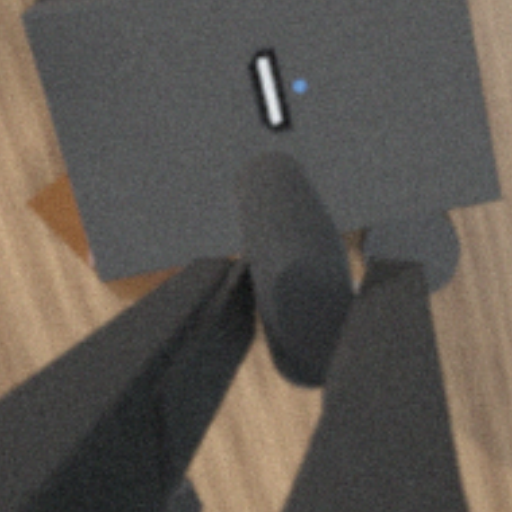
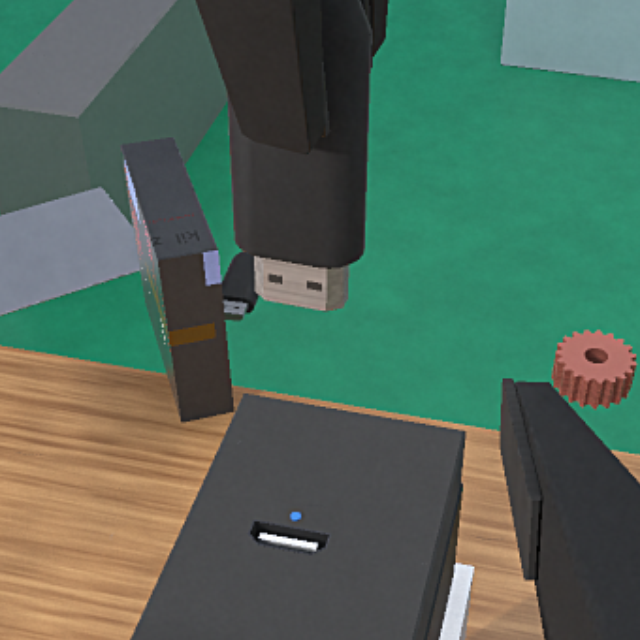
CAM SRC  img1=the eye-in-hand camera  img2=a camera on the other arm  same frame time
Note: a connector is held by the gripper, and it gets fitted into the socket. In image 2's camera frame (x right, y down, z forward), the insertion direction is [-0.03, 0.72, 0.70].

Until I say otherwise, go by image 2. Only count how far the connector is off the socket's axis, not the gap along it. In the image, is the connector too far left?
No
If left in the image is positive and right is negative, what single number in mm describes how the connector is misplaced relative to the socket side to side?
-4.0 mm
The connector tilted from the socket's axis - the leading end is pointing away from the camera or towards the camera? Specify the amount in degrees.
6 deg towards
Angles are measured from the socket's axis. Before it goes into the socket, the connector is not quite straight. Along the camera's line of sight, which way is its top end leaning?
Away from the camera
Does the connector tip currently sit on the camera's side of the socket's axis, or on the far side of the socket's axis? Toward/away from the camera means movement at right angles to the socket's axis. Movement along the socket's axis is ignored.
Camera's side
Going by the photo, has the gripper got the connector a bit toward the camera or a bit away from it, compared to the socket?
A bit toward the camera, 1.4 mm.
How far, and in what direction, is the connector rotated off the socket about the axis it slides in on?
3 degrees clockwise
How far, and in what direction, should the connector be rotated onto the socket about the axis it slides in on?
3 degrees counterclockwise
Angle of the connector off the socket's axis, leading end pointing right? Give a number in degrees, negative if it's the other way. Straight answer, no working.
-2
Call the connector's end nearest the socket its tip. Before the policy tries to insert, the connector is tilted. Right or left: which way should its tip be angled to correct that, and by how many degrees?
Right, 2 degrees
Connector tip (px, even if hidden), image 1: (271, 207)
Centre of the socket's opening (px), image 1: (269, 91)
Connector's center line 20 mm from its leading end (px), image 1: (287, 248)
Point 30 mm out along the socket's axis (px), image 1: (267, 130)
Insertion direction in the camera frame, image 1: [-0.16, -0.34, 0.93]
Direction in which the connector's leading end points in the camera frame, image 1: [-0.26, -0.31, 0.91]
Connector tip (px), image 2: (299, 299)
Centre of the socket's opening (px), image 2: (288, 538)
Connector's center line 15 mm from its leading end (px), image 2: (299, 210)
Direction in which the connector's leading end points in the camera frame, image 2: [-0.04, 0.79, 0.62]
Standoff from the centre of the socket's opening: 58.0 mm
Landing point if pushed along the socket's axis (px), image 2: (309, 542)
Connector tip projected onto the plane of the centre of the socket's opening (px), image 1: (274, 115)
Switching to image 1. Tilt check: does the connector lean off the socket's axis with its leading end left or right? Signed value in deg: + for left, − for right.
+6
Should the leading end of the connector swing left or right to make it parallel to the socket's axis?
Right
